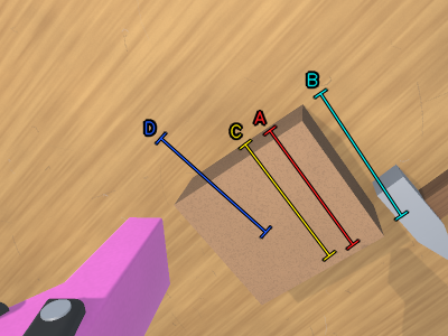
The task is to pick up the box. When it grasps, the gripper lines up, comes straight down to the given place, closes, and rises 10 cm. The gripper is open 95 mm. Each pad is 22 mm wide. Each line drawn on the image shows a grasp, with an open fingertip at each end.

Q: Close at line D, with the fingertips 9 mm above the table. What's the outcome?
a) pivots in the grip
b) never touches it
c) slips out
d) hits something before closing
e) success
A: d
